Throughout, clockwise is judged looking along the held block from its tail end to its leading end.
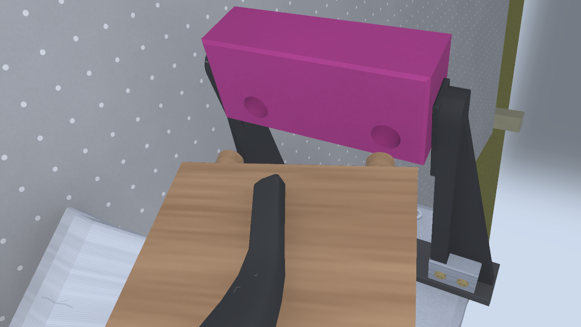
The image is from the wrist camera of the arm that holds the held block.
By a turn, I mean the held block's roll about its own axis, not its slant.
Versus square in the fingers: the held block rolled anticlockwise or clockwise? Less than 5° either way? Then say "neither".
clockwise
